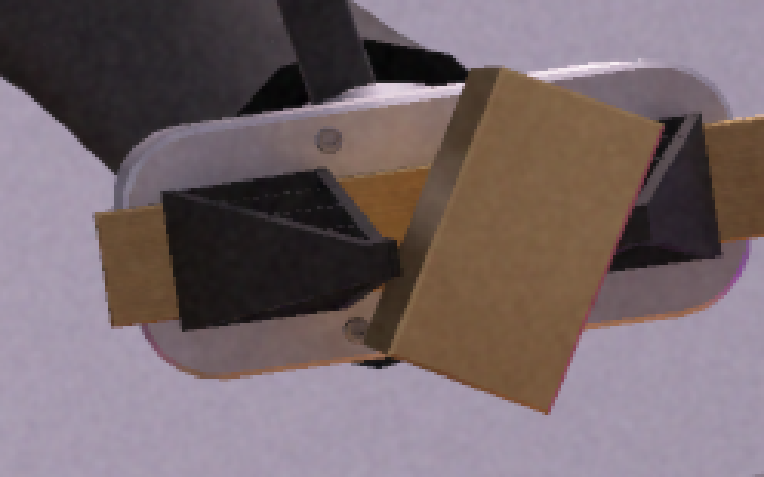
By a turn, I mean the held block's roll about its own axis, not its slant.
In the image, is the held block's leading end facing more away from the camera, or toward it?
Toward

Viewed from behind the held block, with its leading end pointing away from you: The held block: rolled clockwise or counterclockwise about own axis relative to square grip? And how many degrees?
Counterclockwise, 29°
